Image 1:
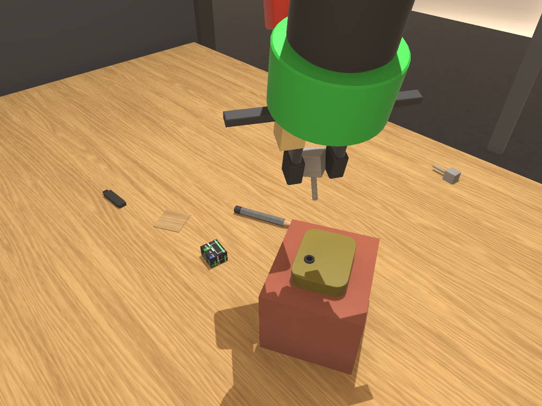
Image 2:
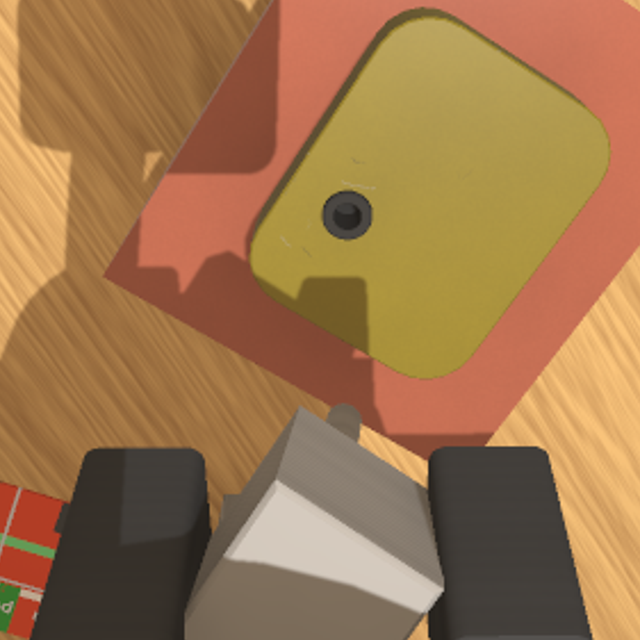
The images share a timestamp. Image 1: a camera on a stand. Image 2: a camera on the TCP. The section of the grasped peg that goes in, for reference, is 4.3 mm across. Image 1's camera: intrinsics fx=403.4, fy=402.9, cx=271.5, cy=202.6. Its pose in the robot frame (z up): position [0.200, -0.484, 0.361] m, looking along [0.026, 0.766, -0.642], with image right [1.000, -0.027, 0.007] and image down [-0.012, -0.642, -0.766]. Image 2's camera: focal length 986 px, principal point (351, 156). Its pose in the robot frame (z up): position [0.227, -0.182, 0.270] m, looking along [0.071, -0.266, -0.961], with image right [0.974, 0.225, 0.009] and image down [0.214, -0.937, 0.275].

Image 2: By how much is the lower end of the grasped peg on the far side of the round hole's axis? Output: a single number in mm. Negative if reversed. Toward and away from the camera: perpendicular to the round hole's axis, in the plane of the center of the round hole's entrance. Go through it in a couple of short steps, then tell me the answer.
Image 2: tip at (344, 418), round hole at (347, 217)
Image 1: tip at (315, 199), round hole at (309, 258)
Let g be the gap along the axis, d the offset away from image 2's camera, and s the offset to the right in image 2
s ≈ -0.8 mm
In image 2 it looks 24.4 mm out along the axis: 0.33 g + 0.94 d + 0.01 s = 24.4
In image 1 it looks 45.4 mm out along the axis: 0.68 g - 0.68 d + 0.29 s = 45.4
Solving: g = 68.9 mm, d = 1.8 mm
=> 1.8
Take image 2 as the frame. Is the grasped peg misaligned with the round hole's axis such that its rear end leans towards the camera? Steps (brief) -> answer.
If it were straight, the grasped peg would be seen about 31° from end-on
It's seen about 22° from end-on
Its rear end leans 31 - 22 = 9° towards the camera, so its tip points away from the camera
=> yes
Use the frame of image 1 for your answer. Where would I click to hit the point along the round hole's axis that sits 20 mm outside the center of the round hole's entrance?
(310, 242)
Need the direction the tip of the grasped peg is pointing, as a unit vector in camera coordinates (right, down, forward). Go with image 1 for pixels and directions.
[0.11, 0.84, 0.53]
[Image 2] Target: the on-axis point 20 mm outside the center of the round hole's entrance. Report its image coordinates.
(348, 256)
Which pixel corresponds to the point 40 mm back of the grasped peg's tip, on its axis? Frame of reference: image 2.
(306, 608)
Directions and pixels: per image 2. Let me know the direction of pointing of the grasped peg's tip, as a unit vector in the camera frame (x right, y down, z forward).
[0.07, -0.12, 0.99]
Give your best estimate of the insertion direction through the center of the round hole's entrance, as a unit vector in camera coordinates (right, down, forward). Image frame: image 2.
[-0.01, -0.27, 0.96]
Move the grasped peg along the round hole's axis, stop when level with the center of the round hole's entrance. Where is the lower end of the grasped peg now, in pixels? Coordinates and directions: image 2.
(343, 224)
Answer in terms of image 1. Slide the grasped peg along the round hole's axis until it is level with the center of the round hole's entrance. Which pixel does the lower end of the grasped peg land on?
(309, 259)
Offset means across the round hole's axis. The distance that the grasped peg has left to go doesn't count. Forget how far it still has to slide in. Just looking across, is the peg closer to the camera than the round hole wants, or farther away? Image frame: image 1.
closer
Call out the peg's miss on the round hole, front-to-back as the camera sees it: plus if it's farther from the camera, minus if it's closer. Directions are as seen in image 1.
-1.7 mm
